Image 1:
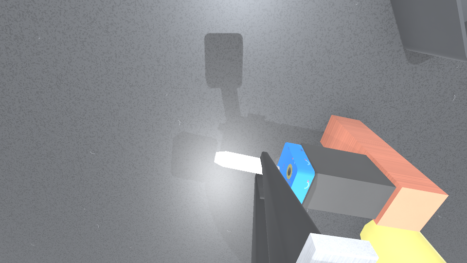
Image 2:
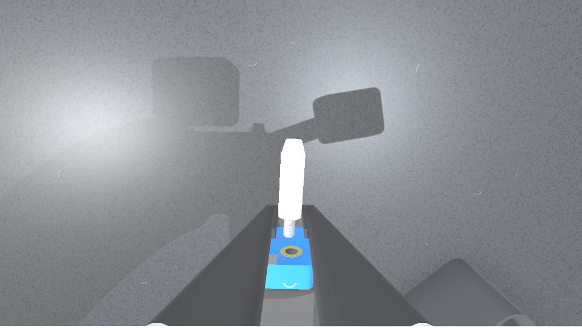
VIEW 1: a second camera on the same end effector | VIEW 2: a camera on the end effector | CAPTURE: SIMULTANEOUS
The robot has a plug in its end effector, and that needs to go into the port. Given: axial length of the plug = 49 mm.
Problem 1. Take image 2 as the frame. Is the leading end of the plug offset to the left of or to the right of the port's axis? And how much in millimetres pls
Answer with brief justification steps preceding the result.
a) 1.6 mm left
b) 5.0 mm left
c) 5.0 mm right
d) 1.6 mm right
Tip at (288, 236), port at (291, 251)
Gap along the axis ≈ 7.1 mm
Pushed straight in, it lands at (288, 249)
Its miss has a component of 3.2 px to the left
Scale that way ≈ 1.98 px/mm
Offset = 3.2 / 1.98 = 1.6 mm
So: a

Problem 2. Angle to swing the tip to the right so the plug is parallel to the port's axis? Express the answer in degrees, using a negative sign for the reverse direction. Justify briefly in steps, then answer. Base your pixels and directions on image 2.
Tip at (288, 236)
30 mm back along its center line: (291, 178)
If it were straight, that would be at (290, 178)
The difference has a component of 1.8 px to the right
At about 2.08 px/mm, that's 1.8 / 2.08 = 0.9 mm
Its back end leans asin(0.9 / 30) = 2° that way, so its tip points to the left
So: 2
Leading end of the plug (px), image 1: (279, 169)
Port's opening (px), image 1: (289, 171)
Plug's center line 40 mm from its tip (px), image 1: (227, 159)
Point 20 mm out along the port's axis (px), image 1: (263, 166)
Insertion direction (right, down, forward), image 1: [0.98, 0.18, 0.09]
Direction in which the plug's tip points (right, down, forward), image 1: [0.97, 0.21, 0.11]
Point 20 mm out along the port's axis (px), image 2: (292, 213)
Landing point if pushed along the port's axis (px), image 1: (288, 171)
